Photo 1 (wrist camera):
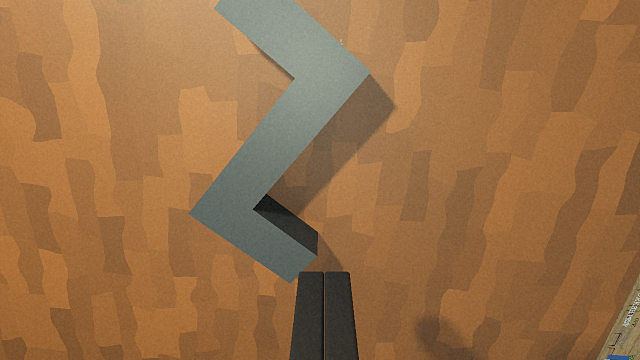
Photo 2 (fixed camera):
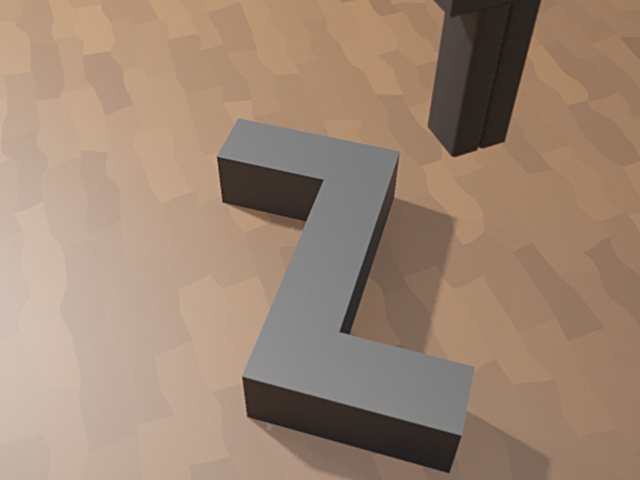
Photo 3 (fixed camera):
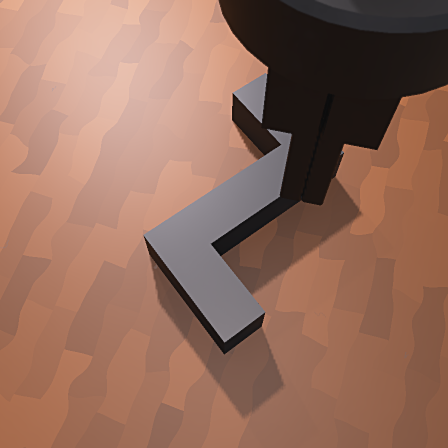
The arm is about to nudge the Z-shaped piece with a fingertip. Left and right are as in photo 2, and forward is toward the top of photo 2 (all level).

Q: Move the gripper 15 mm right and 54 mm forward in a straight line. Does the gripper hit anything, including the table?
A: No.
